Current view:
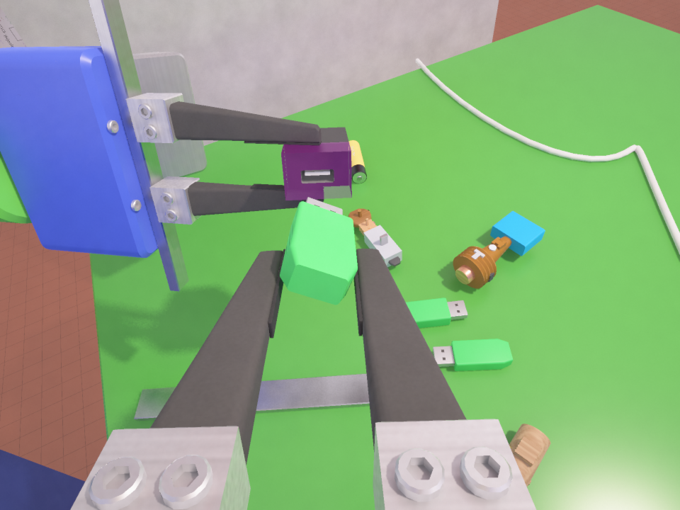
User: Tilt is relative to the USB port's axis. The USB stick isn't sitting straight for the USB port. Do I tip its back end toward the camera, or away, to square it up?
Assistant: Away

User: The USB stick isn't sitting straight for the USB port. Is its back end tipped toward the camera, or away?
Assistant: Toward

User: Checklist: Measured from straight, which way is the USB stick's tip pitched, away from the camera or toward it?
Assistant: The tip is pitched 2° away from the camera.

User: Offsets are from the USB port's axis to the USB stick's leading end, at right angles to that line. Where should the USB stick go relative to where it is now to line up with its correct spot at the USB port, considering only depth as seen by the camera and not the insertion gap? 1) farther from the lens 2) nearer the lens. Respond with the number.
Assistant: 2

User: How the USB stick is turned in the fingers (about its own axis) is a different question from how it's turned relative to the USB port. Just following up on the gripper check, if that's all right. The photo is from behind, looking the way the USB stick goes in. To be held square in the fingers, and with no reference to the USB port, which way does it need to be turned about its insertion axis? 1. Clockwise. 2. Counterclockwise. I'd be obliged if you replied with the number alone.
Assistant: 2

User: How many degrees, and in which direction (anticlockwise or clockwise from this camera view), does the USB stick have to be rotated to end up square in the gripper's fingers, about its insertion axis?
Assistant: 21°, anticlockwise

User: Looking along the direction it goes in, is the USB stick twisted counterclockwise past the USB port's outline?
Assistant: No.

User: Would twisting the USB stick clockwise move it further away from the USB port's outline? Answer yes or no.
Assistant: Yes

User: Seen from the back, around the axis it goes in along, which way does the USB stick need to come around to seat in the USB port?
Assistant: Counterclockwise

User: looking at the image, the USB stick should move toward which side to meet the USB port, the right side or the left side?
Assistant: the left side

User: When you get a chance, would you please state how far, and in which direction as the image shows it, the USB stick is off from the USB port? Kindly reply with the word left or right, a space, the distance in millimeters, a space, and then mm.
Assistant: right 1.6 mm

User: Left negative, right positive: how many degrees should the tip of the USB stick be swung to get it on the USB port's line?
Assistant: -2°
